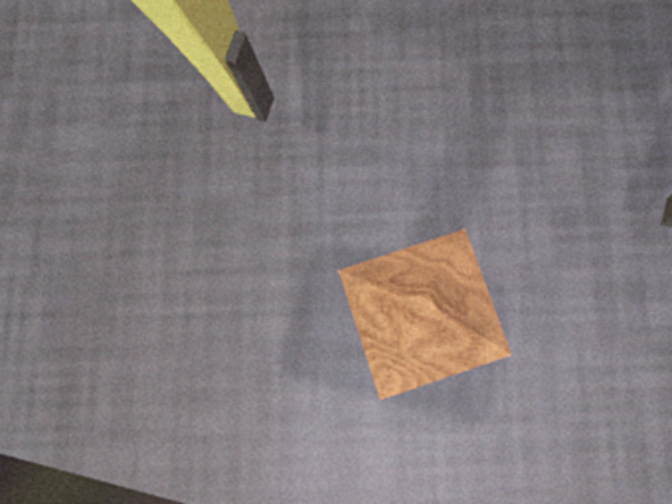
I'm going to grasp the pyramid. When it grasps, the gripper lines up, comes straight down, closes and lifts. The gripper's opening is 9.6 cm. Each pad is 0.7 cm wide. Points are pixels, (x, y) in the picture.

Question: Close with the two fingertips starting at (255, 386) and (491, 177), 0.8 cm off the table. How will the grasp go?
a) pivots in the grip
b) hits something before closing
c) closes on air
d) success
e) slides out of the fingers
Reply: e
